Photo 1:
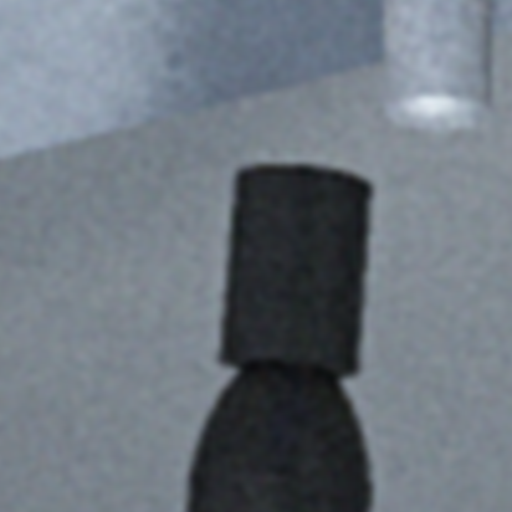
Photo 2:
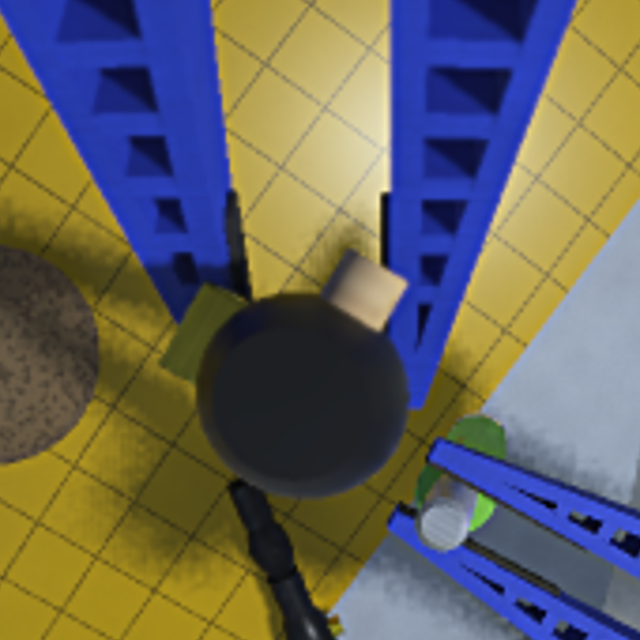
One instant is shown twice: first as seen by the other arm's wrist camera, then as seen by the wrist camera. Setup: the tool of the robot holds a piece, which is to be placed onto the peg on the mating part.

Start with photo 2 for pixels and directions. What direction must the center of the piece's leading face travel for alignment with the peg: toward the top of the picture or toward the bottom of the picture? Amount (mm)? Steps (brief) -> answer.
Leading end at (344, 363), peg at (441, 525)
Gap along the axis ≈ 0.8 mm
Pushed straight on, it lands at (345, 363)
Its miss has a component of 162.5 px toward the top of the picture
Scale that way ≈ 5.77 px/mm
Offset = 162.5 / 5.77 = 28.2 mm
Answer: down, 28.2 mm
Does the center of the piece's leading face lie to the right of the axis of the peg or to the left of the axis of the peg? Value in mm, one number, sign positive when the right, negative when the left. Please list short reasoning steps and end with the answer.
Leading end at (344, 363), peg at (441, 525)
Gap along the axis ≈ 0.8 mm
Pushed straight on, it lands at (345, 363)
Its miss has a component of 95.0 px to the left
Scale that way ≈ 5.77 px/mm
Offset = 95.0 / 5.77 = 16.5 mm
Answer: -16.5
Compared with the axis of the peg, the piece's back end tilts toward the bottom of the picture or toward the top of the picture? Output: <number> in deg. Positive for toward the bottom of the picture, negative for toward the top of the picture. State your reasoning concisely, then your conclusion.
Leading end at (344, 363)
50 mm back along its center line: (325, 377)
If it were straight, that would be at (289, 376)
The difference has a component of 1.3 px toward the bottom of the picture
At about 7.51 px/mm, that's 1.3 / 7.51 = 0.2 mm
Its back end leans asin(0.2 / 50) = 0° that way
Answer: 0
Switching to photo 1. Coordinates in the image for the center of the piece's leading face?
(304, 179)
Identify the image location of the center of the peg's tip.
(436, 122)
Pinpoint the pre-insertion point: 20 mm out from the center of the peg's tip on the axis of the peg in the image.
(433, 352)
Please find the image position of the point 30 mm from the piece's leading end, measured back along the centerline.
(281, 468)
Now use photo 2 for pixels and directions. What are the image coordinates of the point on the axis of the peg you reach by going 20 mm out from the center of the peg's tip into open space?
(431, 546)
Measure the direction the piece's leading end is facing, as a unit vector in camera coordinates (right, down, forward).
[-0.03, -0.17, 0.99]
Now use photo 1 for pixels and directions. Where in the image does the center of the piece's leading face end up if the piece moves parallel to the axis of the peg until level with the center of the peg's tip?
(304, 171)
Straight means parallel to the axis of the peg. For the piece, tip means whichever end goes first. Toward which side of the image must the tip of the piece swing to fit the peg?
Left
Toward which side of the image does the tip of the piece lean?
Right
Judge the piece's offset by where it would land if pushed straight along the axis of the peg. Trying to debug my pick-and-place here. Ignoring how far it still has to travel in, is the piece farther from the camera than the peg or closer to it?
Farther
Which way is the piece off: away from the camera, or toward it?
away
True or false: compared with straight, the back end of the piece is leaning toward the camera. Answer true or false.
true
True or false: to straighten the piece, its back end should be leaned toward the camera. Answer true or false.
false
